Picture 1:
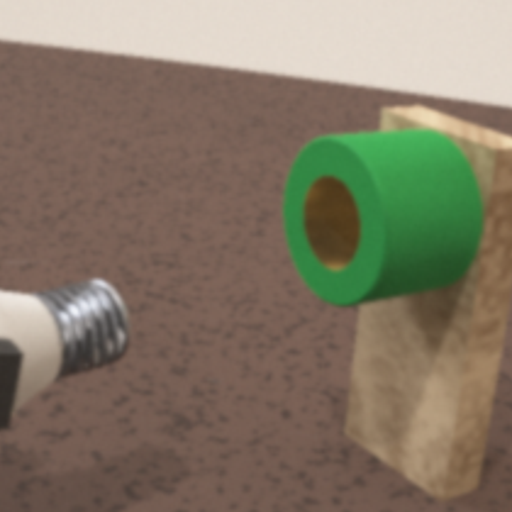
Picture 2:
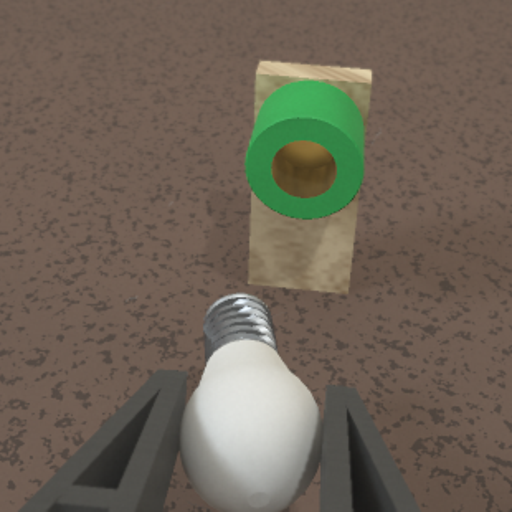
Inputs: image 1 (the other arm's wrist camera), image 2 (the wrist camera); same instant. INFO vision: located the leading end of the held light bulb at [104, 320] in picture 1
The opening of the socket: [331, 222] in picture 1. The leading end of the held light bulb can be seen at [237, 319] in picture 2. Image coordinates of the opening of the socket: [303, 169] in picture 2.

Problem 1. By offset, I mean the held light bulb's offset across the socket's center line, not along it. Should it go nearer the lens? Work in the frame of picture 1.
Yes
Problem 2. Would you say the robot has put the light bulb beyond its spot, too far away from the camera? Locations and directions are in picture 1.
Yes
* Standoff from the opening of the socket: 30.4 mm
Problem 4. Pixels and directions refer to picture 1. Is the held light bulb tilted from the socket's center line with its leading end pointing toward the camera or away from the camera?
Away
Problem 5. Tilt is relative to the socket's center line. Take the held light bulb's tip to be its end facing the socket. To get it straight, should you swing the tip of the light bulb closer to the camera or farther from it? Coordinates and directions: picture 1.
closer
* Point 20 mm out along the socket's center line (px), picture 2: [295, 225]
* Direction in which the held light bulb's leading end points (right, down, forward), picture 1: [0.65, -0.14, 0.75]
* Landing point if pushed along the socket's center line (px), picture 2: [259, 221]
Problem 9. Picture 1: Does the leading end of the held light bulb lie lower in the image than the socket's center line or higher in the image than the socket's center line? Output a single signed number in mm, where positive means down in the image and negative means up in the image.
8.6
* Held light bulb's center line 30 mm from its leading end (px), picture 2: [255, 465]
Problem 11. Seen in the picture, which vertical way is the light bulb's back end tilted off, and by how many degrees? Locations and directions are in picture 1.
Down, 4°
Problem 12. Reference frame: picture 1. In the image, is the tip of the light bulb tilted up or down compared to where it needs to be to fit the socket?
up
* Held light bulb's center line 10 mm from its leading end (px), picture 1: [45, 337]
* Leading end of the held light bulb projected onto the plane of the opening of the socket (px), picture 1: [288, 289]
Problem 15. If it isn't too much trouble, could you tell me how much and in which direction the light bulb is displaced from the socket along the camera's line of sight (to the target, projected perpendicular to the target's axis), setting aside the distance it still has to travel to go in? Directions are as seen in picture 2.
14.1 mm away from the camera
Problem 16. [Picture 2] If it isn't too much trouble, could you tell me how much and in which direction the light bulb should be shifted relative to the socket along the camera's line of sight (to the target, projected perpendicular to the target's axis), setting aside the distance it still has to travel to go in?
14.1 mm toward the camera
